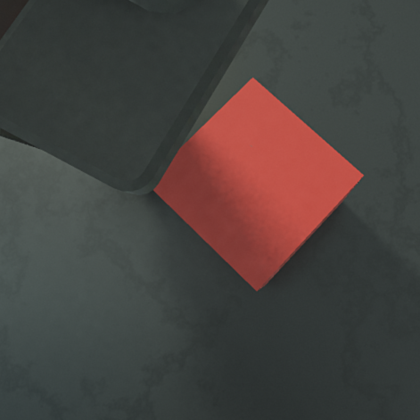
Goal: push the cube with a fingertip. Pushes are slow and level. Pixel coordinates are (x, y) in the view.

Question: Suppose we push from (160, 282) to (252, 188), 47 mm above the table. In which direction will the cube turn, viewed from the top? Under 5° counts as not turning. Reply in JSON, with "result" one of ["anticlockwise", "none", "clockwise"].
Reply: {"result": "none"}
